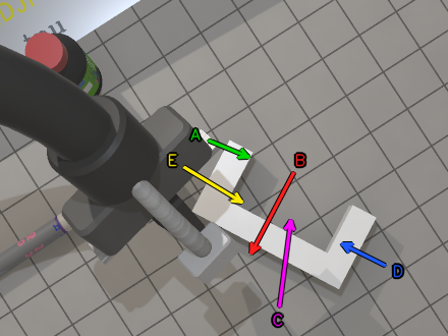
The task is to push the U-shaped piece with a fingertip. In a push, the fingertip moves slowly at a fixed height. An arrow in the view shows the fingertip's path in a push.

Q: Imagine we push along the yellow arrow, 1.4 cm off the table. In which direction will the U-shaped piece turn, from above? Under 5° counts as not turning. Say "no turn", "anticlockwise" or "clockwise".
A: no turn

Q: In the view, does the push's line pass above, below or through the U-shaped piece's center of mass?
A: Through it

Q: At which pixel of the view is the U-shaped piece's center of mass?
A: [278, 224]
